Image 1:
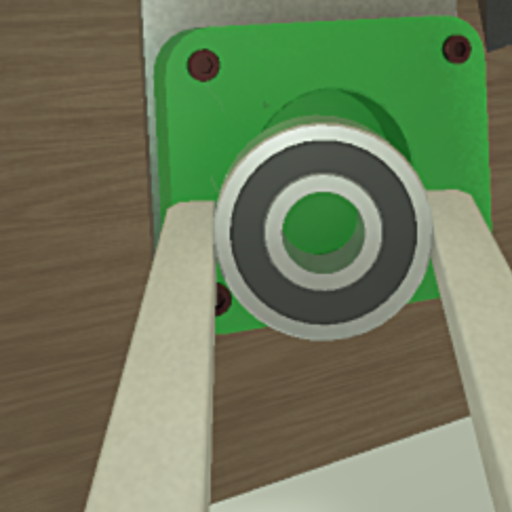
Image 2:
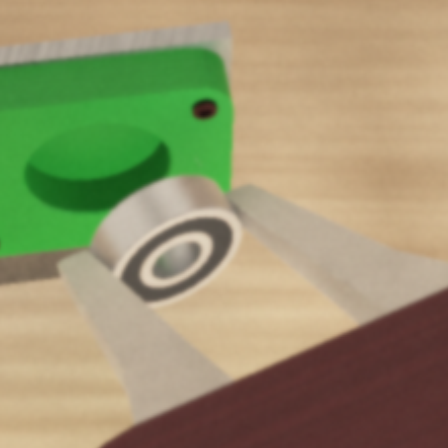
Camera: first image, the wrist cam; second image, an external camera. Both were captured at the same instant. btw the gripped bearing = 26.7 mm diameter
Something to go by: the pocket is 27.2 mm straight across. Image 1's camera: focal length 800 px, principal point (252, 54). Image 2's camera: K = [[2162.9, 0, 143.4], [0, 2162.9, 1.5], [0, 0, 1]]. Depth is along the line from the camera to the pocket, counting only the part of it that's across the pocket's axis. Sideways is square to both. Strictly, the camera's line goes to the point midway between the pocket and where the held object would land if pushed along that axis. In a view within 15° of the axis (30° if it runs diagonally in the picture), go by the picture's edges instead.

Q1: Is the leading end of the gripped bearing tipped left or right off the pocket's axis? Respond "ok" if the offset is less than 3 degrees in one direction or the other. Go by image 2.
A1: left
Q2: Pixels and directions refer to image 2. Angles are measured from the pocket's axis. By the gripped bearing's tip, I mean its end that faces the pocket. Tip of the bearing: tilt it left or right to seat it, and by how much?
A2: Right by 18°
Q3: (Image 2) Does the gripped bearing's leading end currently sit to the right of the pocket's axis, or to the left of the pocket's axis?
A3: right
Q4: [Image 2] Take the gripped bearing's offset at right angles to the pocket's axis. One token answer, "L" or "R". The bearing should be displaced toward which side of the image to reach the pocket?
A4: L
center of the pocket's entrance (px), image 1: (334, 178)
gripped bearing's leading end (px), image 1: (318, 216)
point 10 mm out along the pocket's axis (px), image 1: (362, 190)
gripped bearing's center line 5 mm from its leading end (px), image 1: (321, 226)
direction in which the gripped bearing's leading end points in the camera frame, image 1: [0.01, -0.04, 1.00]
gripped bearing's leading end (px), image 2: (156, 226)
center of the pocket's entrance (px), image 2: (97, 170)
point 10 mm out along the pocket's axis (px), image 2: (104, 214)
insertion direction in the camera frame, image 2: [-0.14, -0.75, 0.65]
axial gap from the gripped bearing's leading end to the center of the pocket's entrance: 15.1 mm
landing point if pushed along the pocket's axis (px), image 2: (144, 160)
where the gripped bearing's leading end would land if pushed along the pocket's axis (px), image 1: (280, 195)
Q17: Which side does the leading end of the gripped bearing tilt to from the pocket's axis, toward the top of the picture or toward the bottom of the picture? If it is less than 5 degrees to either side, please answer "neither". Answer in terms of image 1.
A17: up
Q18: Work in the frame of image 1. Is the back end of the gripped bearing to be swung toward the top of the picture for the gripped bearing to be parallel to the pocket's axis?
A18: yes
